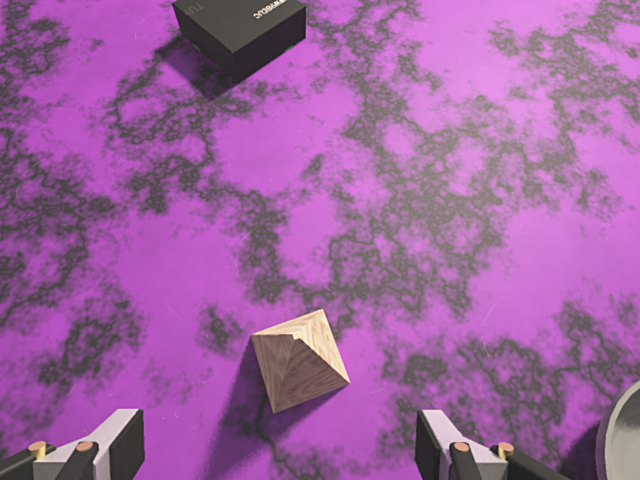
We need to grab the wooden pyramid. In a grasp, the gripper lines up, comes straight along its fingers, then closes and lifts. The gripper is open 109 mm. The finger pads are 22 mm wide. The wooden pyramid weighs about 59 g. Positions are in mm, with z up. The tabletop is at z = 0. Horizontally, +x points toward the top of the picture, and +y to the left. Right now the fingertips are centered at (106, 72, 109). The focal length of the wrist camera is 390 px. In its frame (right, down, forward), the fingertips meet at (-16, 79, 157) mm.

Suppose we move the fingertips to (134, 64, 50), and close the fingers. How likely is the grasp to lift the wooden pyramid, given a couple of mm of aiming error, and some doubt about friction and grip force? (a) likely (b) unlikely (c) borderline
a
